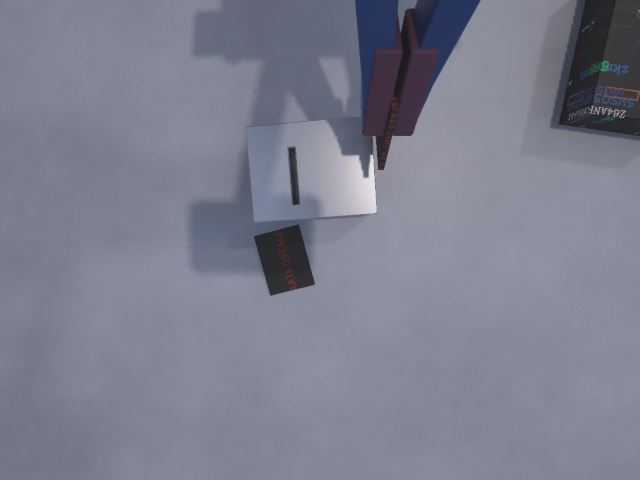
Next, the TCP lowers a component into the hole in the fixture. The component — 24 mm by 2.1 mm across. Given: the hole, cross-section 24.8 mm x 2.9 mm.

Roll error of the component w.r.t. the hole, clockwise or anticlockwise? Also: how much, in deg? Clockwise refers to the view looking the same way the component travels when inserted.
2.8° clockwise

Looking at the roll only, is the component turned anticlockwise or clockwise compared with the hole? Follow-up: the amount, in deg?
2.8° clockwise

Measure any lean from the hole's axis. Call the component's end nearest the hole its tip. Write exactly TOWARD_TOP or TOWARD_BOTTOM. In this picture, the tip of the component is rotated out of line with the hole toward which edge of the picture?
TOWARD_BOTTOM

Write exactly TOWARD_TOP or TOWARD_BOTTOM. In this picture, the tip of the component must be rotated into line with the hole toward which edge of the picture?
TOWARD_TOP

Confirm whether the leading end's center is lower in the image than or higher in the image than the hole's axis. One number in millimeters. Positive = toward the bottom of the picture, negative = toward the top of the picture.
-11

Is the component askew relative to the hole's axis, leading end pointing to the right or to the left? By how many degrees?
4.6° left

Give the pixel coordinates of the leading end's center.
(378, 144)

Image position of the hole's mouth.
(293, 175)

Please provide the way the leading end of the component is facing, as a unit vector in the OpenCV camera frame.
[0.00, 0.44, 0.90]

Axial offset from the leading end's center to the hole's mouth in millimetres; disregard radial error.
Unclear when looking along the axis: probably 9 to 27 mm. A look from the side would settle it.

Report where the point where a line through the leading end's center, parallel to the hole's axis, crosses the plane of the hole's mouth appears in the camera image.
(376, 149)

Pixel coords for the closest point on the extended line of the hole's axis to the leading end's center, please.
(287, 173)
